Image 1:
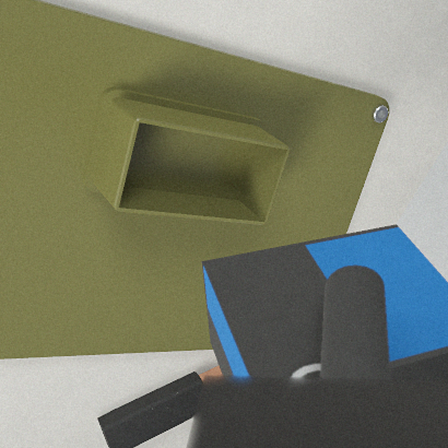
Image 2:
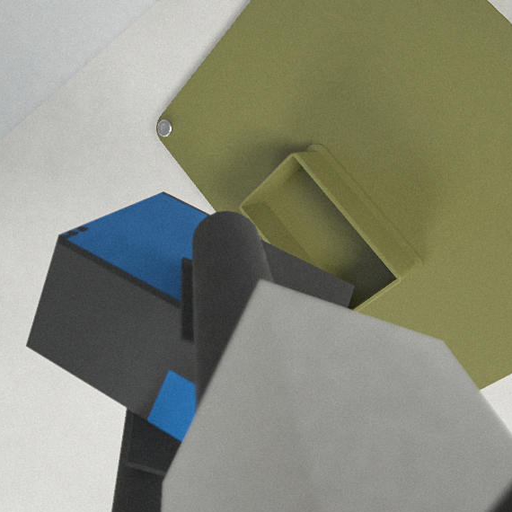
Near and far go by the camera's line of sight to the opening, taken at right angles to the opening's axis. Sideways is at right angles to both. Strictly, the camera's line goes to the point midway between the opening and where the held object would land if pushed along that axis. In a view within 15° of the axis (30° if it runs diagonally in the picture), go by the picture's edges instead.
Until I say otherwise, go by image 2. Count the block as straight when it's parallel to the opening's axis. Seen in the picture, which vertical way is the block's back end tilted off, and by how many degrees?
Down, 9°

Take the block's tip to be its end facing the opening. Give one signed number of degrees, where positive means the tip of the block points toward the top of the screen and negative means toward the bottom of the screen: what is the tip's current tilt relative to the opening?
9

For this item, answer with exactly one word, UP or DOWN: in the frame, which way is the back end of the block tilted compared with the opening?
DOWN

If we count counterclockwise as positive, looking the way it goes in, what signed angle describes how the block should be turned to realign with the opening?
-22°

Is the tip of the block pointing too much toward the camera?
No

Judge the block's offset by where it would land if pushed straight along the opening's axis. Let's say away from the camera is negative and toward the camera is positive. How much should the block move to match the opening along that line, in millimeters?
-3.6 mm

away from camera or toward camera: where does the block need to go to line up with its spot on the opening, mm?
away from camera, 3.6 mm
